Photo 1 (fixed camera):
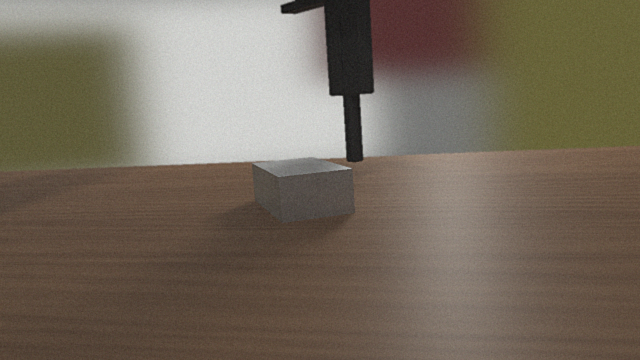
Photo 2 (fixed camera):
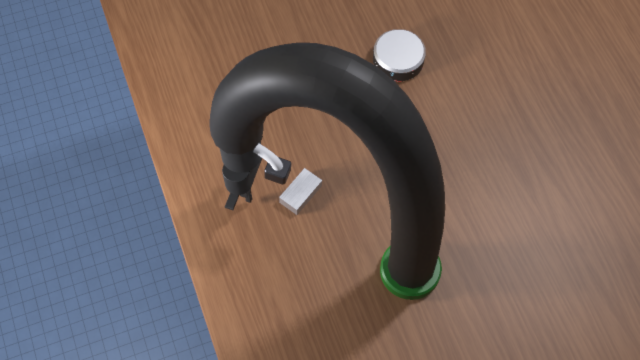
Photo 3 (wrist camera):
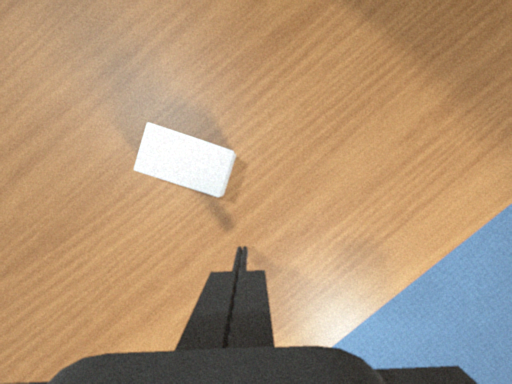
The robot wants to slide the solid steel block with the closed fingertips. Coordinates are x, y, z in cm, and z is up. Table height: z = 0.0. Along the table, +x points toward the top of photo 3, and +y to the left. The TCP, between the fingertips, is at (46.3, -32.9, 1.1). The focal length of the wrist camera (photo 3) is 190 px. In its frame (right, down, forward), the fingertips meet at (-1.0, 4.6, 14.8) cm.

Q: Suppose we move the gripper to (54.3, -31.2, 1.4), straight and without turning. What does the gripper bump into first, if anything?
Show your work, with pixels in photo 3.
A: Path of the gripper's tip: (242, 251) to (218, 146)
Height above the table: 1.1 cm to 1.4 cm
After 4.9 cm, a finger hits the solid steel block at (223, 186).
Answer: The solid steel block

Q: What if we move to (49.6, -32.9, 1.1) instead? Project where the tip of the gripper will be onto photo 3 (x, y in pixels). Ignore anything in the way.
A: (242, 210)
